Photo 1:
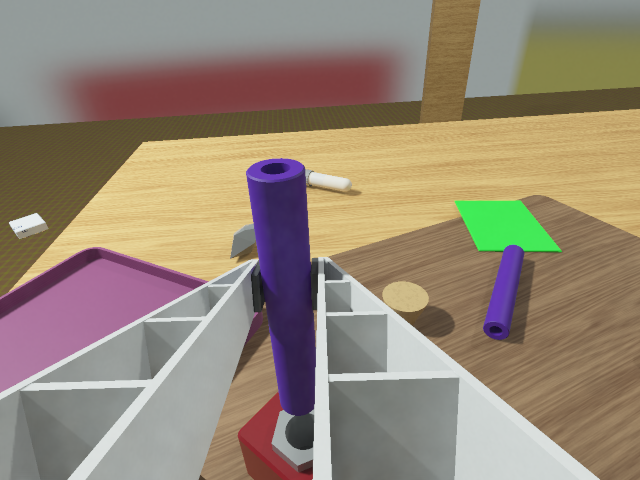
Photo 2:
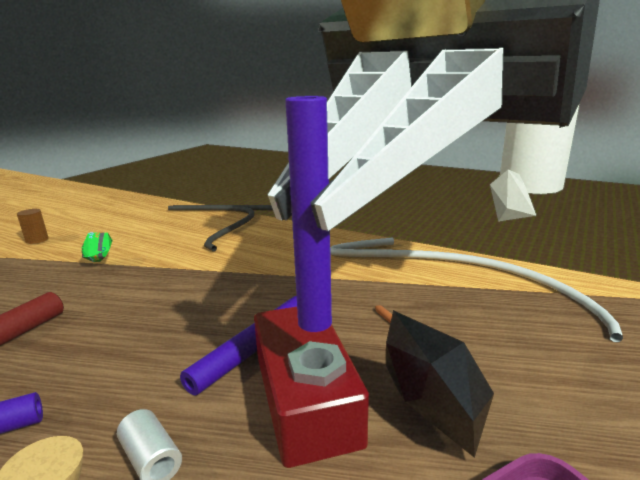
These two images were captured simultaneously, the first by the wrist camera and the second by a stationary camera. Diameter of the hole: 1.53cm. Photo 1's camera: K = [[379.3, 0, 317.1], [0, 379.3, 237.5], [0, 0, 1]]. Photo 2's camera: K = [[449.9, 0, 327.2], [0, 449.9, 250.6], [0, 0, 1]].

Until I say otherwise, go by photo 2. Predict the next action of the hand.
Shift the grasped part 1 mm away from the camera. Then guide it straight in.
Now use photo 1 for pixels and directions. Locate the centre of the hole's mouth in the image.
(304,430)
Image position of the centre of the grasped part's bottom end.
(299,397)
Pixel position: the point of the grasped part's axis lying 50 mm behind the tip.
(288,296)
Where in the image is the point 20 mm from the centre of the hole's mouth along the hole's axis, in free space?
(301,399)
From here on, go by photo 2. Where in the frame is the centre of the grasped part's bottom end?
(315,322)
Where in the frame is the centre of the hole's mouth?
(316,358)
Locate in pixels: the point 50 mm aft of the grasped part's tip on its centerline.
(310,210)
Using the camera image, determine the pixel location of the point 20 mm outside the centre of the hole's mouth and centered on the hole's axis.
(315,319)
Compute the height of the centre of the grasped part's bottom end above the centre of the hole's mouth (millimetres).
20 mm
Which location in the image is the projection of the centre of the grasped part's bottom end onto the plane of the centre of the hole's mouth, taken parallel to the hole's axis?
(316,360)
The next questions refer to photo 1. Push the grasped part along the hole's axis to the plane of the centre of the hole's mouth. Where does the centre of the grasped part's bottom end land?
(302,427)
